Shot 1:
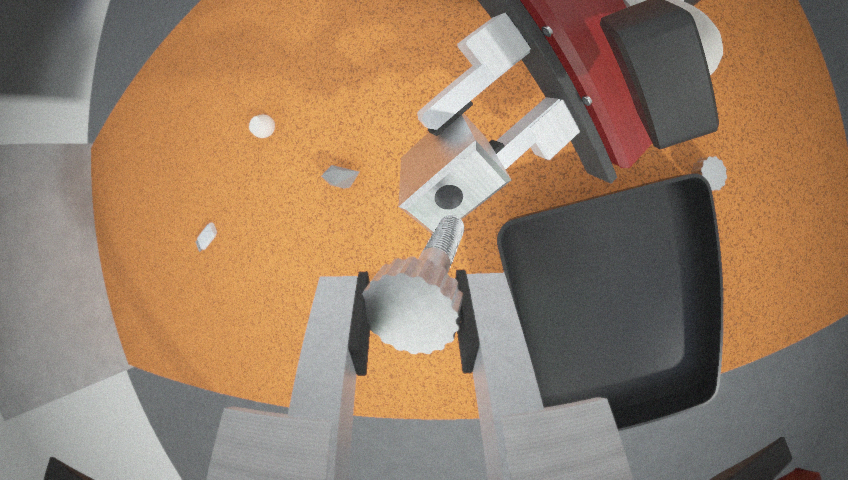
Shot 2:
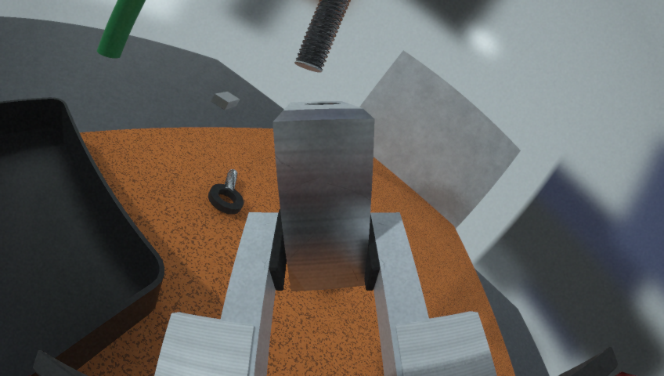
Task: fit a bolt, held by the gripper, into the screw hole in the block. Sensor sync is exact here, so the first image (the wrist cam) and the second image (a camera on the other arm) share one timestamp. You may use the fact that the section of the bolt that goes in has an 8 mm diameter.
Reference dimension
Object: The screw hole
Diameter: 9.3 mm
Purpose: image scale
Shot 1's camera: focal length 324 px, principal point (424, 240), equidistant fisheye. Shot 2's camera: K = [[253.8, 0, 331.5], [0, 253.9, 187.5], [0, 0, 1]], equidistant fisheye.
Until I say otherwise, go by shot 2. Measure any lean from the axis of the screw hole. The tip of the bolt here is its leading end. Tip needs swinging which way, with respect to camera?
Away from the camera.
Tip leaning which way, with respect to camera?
Toward the camera.
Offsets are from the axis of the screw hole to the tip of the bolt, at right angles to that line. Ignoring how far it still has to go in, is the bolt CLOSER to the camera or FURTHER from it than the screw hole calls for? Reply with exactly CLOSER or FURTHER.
FURTHER
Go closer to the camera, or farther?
Closer.
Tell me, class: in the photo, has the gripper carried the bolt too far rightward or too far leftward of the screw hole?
It has carried it too far leftward.
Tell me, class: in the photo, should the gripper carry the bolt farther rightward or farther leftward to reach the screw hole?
It should carry it farther rightward.
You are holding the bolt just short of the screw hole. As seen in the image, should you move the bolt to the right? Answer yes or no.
Yes
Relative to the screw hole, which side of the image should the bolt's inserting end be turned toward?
Right
